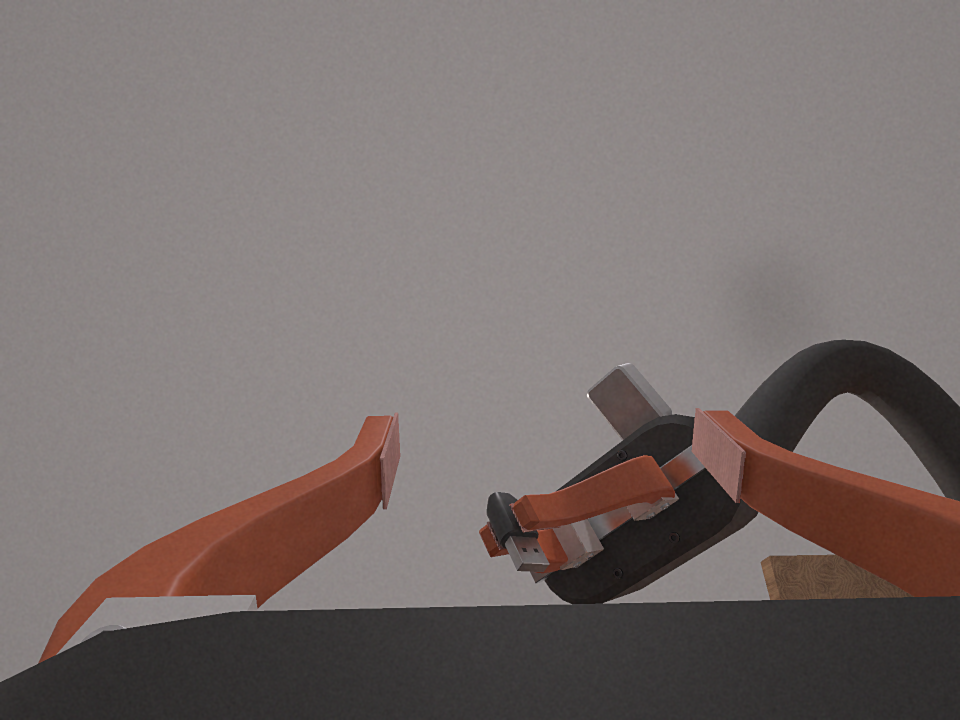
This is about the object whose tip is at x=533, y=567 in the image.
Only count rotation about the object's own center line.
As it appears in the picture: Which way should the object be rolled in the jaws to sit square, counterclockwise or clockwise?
clockwise
